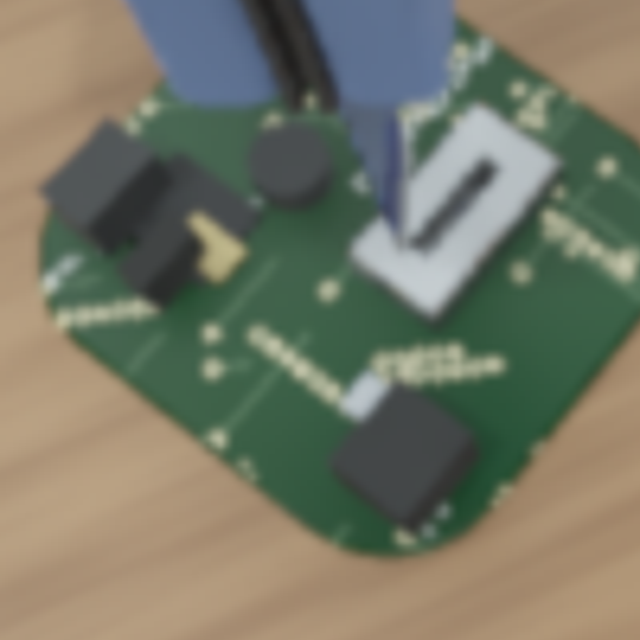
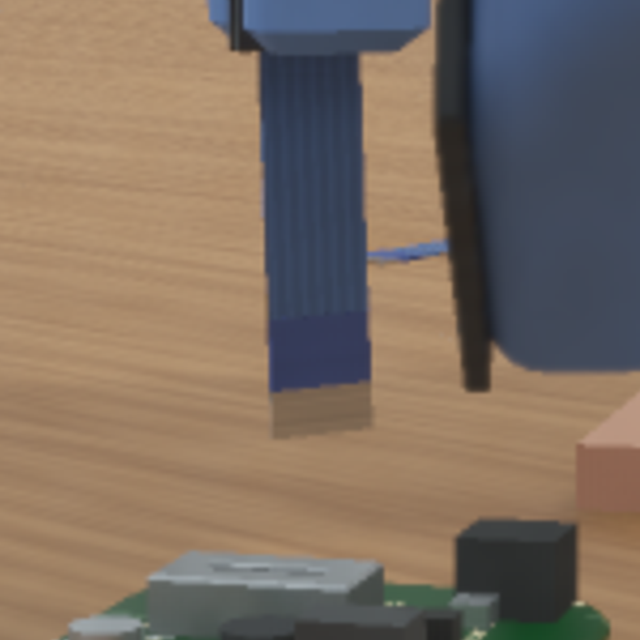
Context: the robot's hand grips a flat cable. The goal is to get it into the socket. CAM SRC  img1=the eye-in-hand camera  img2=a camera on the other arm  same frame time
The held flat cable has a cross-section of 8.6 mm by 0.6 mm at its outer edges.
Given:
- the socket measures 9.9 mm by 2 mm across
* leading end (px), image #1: [405, 202]
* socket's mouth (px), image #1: [455, 204]
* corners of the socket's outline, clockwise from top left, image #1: [483, 154], [501, 167], [426, 256], [408, 242]
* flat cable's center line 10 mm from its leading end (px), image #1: [384, 149]
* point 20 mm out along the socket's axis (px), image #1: [427, 108]
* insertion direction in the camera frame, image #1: [0.00, 0.44, 0.90]
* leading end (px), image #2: [322, 433]
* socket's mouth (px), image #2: [265, 567]
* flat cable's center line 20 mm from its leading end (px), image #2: [314, 194]
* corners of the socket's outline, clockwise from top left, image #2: [205, 567], [213, 561], [326, 568], [318, 573]
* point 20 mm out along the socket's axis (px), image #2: [262, 330]
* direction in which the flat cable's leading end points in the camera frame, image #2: [0.02, 0.98, 0.18]
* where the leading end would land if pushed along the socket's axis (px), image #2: [324, 569]
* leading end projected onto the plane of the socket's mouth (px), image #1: [422, 252]
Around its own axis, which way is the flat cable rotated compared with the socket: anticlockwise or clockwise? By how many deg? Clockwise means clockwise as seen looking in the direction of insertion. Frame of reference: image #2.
anticlockwise, 37.4 degrees
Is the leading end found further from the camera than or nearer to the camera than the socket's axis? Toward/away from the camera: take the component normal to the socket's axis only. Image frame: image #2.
nearer
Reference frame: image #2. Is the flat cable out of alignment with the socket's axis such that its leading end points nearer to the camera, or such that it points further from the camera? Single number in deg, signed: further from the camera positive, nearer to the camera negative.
2.2
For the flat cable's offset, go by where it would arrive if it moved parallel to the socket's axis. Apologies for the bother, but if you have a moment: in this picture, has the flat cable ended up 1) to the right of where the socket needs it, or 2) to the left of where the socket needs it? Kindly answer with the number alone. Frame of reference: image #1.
2
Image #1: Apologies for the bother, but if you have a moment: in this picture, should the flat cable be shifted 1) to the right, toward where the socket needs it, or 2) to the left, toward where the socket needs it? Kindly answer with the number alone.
1
